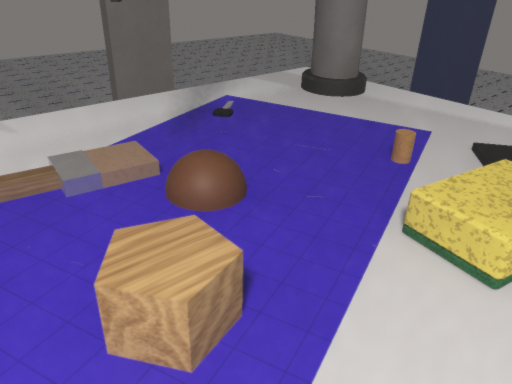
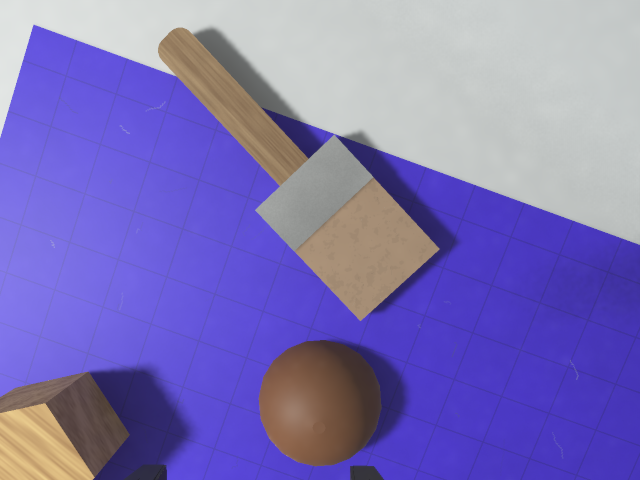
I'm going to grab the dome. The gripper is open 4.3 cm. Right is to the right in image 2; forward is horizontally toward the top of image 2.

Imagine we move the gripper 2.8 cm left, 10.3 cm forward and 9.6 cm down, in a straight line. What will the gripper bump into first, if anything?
Nothing

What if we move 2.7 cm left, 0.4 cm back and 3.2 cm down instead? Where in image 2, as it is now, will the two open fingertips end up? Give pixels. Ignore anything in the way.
(112, 427) and (255, 428)

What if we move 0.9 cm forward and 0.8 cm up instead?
(153, 453) and (352, 454)
